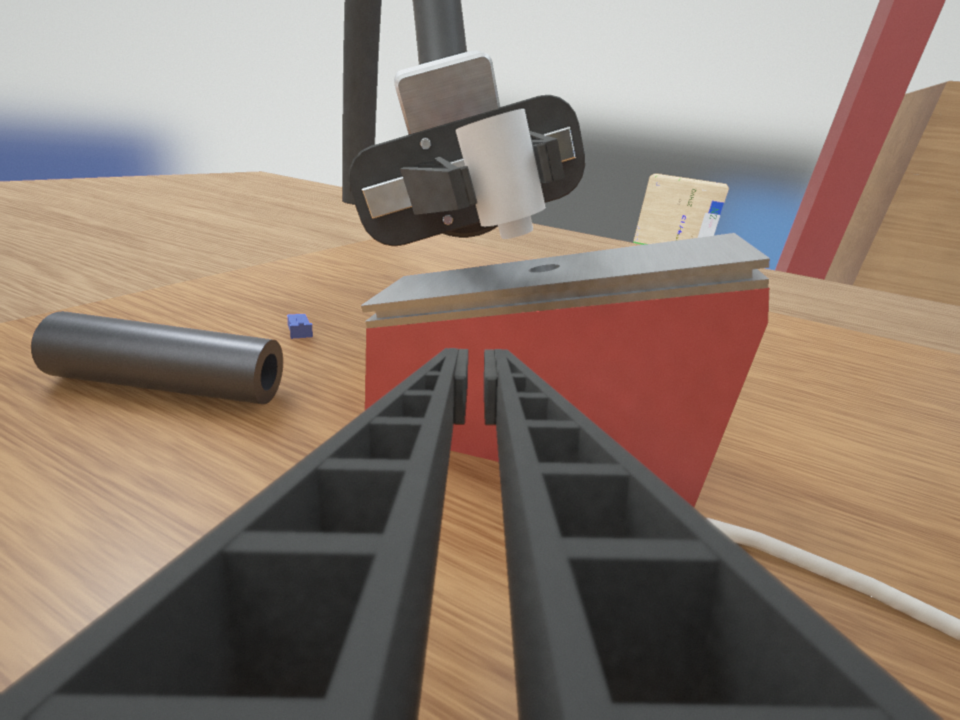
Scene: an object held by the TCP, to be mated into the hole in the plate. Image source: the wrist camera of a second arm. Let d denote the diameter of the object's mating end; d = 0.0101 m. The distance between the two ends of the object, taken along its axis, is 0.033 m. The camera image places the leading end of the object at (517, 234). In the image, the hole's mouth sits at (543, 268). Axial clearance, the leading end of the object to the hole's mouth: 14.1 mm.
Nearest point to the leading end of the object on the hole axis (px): (538, 225)
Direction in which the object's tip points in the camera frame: [0.27, 0.89, 0.37]
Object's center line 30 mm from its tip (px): (492, 129)
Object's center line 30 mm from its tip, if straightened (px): (501, 127)
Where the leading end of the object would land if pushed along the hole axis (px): (523, 279)

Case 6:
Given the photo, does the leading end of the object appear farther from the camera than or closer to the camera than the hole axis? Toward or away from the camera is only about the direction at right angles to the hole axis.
Closer

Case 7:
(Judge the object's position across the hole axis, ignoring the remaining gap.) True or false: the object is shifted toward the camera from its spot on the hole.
True

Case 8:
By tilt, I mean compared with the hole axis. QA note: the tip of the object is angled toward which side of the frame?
Right

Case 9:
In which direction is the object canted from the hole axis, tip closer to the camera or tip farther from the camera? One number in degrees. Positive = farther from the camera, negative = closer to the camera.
1.2

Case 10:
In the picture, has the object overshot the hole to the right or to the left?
It has overshot to the left.

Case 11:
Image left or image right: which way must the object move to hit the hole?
Image right
